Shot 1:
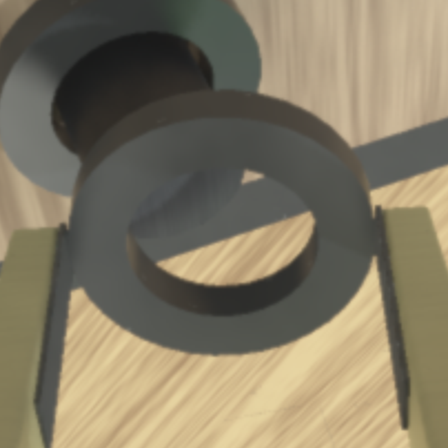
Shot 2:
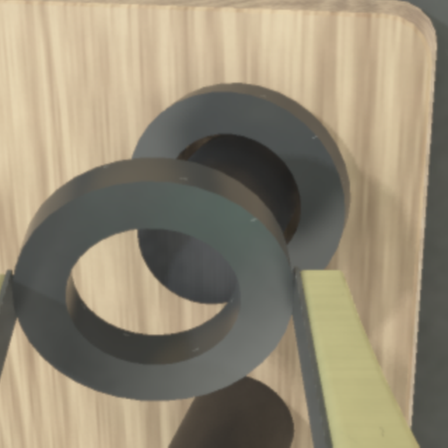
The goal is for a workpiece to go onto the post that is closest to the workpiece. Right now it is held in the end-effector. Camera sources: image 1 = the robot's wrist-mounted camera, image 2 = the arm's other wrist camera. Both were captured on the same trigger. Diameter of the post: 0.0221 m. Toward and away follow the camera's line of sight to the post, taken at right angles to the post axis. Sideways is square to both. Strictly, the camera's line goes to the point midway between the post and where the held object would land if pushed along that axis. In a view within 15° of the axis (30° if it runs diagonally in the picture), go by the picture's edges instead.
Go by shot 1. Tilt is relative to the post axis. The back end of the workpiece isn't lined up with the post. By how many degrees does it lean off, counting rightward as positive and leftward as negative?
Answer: -16°
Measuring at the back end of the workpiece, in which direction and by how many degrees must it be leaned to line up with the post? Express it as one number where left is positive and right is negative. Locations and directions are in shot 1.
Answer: -16°
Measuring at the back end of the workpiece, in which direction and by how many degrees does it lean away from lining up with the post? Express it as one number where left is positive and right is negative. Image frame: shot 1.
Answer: +16°
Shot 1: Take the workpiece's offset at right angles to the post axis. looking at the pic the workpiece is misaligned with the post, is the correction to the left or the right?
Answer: to the left
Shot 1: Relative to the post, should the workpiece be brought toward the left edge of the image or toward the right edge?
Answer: It should be brought toward the left edge.
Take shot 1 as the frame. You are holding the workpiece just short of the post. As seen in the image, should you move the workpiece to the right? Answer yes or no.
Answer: No
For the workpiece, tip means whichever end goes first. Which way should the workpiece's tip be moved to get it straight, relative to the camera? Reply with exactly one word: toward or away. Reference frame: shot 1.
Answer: toward
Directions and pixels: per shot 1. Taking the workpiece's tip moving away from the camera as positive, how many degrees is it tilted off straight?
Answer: 15°
